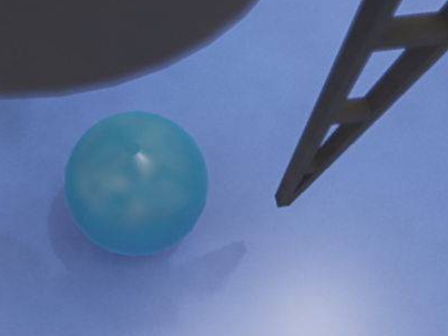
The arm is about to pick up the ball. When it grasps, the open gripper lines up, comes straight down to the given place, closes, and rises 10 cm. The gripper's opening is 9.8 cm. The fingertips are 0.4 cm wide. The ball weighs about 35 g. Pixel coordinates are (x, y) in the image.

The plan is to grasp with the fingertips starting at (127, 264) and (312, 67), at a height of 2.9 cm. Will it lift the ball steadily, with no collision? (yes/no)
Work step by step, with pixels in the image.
Way in: clear.
The fingers overlap it by 1.2 cm from their tips.
They only catch its edge, so the first finger pushes it aside.
Answer: no
